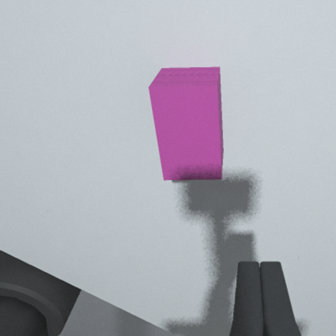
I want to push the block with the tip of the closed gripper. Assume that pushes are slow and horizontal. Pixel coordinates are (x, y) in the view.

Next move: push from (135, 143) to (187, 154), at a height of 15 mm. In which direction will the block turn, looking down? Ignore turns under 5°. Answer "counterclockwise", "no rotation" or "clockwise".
counterclockwise
